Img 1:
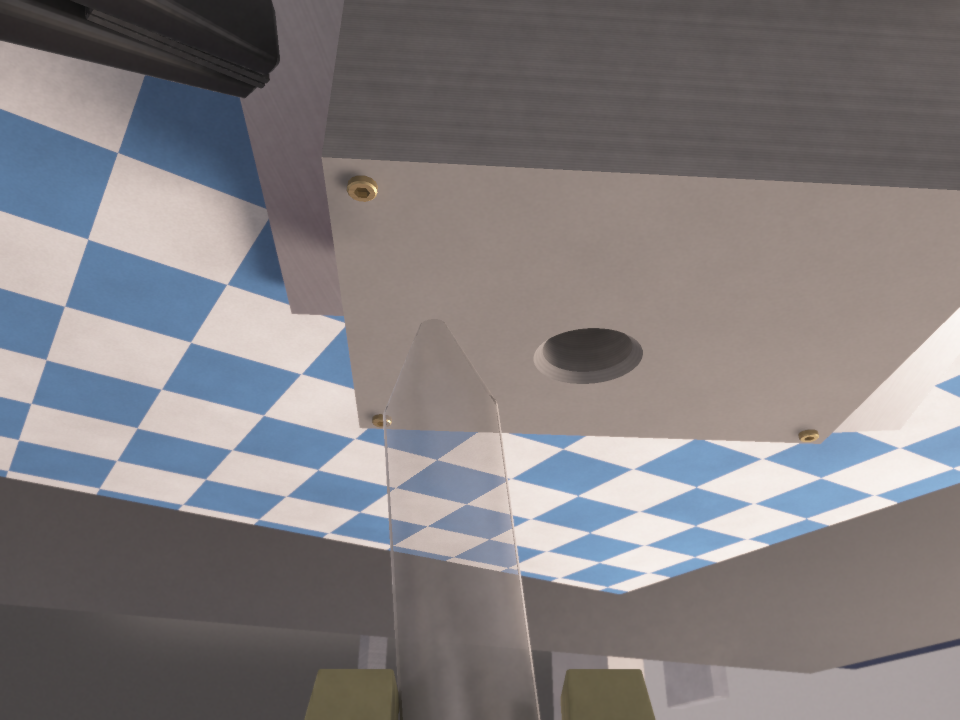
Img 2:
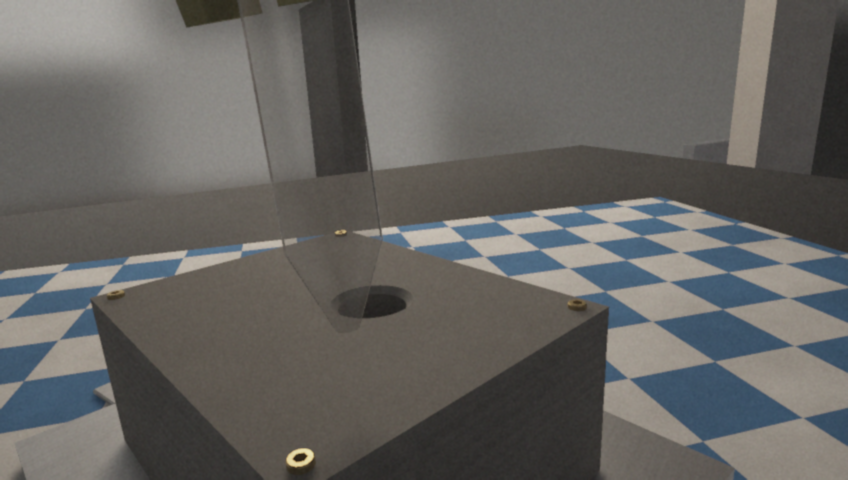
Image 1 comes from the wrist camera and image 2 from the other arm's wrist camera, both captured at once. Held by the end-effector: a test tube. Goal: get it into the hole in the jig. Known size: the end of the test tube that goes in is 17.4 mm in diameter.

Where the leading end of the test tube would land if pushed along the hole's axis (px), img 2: [353, 389]
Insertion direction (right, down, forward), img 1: [0.01, -0.86, 0.51]
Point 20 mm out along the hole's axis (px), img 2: [366, 227]

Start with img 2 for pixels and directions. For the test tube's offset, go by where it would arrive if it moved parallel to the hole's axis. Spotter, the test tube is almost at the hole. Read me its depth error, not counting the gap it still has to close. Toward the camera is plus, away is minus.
+41.9 mm

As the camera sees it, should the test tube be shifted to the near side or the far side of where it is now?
the far side
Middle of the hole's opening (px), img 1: [587, 357]
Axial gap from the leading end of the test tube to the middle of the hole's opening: 12.7 mm
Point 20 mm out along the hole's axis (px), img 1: [594, 448]
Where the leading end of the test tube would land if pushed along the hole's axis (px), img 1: [435, 263]
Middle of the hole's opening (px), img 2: [372, 300]
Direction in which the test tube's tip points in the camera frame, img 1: [-0.11, -0.86, 0.50]
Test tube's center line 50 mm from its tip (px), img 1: [463, 650]

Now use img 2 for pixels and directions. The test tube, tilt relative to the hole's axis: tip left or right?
Right

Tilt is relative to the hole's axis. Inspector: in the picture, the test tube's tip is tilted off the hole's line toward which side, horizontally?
Right

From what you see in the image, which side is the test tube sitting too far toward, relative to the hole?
The left

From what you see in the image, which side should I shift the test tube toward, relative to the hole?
The right
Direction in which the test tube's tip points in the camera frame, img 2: [0.12, 0.97, 0.21]
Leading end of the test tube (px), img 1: [432, 326]
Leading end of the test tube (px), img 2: [347, 328]

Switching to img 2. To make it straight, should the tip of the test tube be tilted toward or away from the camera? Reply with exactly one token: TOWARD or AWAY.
AWAY

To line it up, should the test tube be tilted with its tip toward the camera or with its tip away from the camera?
Tilt it 5° with its tip away from the camera.
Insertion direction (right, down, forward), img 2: [0.05, 0.96, 0.29]
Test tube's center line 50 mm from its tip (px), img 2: [300, 41]
